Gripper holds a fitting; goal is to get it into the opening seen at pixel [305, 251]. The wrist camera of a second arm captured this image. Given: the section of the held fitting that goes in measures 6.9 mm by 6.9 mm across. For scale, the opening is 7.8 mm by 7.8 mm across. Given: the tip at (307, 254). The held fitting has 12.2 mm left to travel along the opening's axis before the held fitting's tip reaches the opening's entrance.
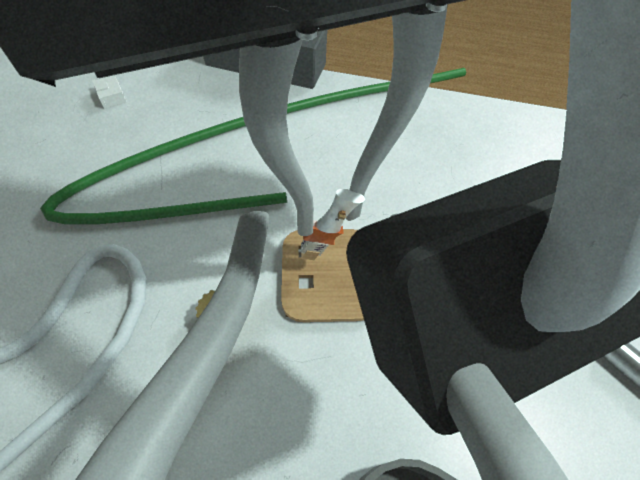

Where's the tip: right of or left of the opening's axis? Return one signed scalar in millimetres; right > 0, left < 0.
0.8
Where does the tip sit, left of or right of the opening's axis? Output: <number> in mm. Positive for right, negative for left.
0.8
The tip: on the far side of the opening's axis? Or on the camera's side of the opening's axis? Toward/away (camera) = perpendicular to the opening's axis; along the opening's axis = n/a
camera's side
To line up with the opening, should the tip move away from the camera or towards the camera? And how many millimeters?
8.9 mm away
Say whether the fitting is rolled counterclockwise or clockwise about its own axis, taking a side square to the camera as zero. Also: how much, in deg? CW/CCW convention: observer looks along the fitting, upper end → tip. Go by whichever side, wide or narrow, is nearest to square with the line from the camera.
34 degrees counterclockwise
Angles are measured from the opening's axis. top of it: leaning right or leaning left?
right
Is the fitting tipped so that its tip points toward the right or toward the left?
Its tip points toward the left.
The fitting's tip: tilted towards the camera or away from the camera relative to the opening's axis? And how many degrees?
1 degree towards
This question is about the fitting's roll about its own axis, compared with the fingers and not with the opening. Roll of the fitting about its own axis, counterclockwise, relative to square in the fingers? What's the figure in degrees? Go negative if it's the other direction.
-21
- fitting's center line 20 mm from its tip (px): (322, 233)
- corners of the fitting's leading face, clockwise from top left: (301, 248), (312, 250), (313, 260), (301, 258)
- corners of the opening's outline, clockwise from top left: (298, 245), (312, 245), (312, 257), (298, 257)
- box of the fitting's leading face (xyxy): [301, 248, 313, 260]
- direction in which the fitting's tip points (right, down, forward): [-0.39, 0.52, 0.76]
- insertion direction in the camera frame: [-0.03, 0.54, 0.84]
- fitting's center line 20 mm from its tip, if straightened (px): (307, 232)
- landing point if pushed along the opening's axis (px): (306, 265)
